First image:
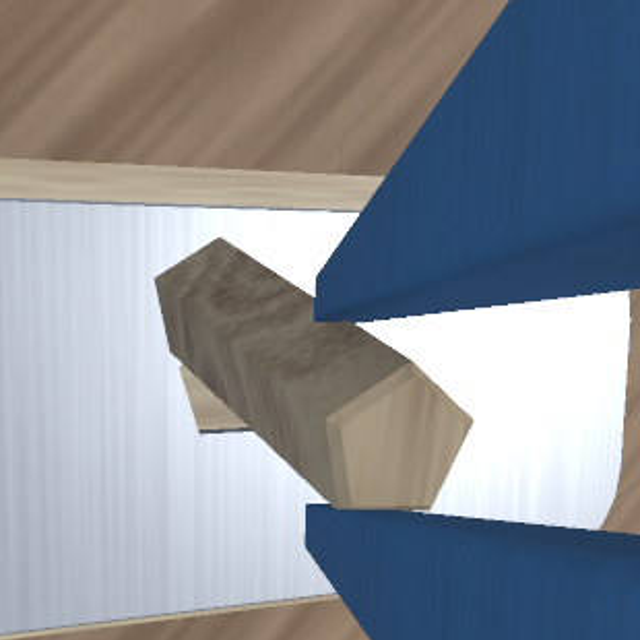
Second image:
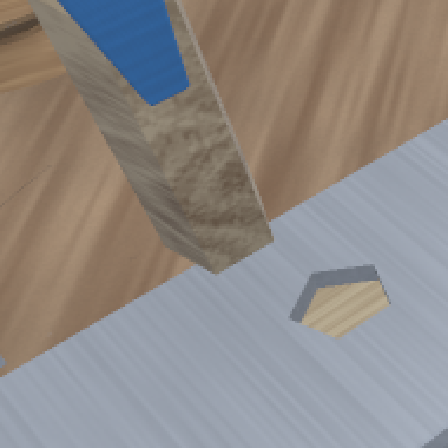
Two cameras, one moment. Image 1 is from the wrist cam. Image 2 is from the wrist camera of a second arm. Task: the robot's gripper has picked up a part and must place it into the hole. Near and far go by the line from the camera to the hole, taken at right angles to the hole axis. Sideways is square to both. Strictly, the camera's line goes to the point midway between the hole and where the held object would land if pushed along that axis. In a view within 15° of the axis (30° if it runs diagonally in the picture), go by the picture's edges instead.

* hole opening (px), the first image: (232, 384)
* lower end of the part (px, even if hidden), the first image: (209, 299)
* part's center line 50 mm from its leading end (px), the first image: (387, 438)
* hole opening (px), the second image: (340, 299)
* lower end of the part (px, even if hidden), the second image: (223, 233)
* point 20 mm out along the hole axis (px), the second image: (305, 208)
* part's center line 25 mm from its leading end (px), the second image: (173, 127)
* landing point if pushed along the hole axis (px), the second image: (250, 289)
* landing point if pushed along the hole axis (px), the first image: (172, 294)

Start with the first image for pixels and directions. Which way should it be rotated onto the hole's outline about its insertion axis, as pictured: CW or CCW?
CCW

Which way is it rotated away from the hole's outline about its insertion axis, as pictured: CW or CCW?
CW

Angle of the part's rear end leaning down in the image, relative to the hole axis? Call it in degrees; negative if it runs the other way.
12

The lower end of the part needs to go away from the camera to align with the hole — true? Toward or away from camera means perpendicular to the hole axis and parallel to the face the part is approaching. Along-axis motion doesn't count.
yes

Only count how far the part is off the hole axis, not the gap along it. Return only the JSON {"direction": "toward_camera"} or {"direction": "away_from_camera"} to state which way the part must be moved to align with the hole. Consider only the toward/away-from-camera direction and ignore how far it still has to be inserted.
{"direction": "away_from_camera"}

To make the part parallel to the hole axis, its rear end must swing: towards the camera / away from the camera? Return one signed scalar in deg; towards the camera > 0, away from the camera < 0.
0
